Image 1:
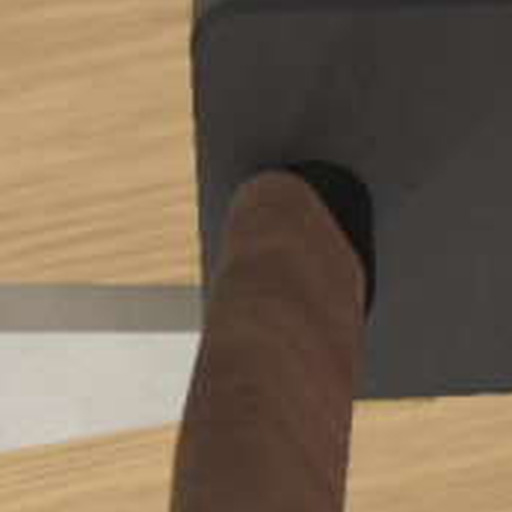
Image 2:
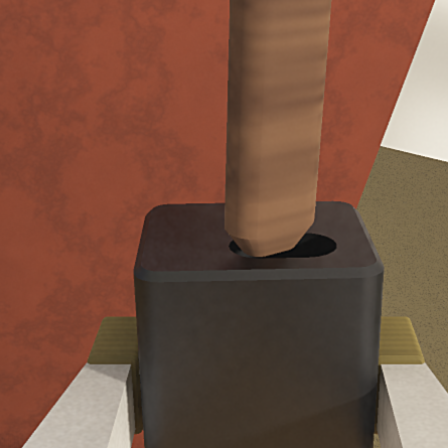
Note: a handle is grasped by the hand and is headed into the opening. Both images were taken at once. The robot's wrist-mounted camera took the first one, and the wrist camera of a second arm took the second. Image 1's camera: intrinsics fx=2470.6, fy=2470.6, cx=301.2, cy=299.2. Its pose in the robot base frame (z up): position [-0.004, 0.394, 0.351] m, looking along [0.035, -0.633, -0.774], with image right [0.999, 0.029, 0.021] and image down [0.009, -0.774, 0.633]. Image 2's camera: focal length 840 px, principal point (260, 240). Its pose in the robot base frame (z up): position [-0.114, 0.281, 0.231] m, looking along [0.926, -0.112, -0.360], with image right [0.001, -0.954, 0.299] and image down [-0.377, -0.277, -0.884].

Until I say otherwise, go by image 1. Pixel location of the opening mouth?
(317, 252)
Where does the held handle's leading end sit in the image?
(300, 229)
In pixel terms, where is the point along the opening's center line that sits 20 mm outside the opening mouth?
(326, 343)
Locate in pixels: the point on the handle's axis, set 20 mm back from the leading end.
(284, 328)
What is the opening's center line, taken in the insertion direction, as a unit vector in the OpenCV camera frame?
[-0.03, -0.37, 0.93]
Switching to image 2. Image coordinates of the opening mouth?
(282, 245)
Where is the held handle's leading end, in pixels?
(268, 246)
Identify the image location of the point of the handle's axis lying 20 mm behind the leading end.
(275, 120)
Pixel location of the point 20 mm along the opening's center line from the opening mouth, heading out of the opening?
(284, 117)
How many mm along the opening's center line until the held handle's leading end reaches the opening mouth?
0.4 mm
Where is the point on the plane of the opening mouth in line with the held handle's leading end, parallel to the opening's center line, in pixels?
(268, 248)
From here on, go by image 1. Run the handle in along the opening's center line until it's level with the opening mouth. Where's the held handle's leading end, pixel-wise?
(300, 227)
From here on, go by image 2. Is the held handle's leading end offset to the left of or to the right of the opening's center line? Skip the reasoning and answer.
left
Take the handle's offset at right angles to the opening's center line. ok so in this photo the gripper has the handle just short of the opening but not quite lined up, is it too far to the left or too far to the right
too far to the left
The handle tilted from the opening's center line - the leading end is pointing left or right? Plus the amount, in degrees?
3 degrees left
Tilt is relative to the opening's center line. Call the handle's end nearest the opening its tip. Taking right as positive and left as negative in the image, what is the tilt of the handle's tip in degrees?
-3°
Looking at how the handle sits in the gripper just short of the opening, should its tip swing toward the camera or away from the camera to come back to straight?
Its tip should swing 5° toward the camera.
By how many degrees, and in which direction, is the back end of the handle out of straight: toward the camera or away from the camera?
5°, toward the camera
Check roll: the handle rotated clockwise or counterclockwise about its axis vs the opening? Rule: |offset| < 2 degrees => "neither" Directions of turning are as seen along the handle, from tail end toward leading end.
counterclockwise
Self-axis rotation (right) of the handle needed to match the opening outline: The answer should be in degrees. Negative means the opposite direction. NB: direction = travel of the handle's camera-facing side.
-30
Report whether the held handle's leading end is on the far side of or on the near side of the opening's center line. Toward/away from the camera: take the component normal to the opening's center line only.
near side
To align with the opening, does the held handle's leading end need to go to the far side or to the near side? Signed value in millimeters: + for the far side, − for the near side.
1.5
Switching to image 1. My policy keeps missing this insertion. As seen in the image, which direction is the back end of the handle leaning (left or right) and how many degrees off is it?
Left, 5 degrees
